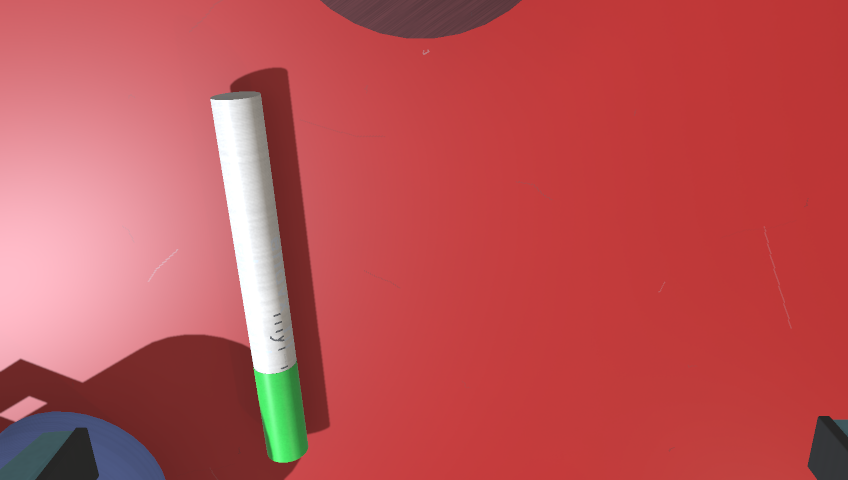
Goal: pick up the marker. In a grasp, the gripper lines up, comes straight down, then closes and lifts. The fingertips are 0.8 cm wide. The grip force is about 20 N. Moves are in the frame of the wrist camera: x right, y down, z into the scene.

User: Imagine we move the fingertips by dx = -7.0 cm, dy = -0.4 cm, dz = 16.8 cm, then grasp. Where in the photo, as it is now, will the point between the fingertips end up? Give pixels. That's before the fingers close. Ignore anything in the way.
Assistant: [242, 298]

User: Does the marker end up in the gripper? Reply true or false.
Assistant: true

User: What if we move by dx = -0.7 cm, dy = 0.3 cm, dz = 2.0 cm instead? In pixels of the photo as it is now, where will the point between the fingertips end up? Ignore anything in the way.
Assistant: [399, 427]

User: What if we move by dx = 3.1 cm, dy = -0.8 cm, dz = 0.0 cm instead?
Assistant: [694, 384]

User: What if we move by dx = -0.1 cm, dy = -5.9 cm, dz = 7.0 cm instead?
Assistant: [431, 91]

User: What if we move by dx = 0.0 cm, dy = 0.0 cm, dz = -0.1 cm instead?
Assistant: [447, 447]

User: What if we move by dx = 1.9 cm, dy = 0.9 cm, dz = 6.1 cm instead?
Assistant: [527, 404]

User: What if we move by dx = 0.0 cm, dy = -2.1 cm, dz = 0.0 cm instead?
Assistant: [447, 277]
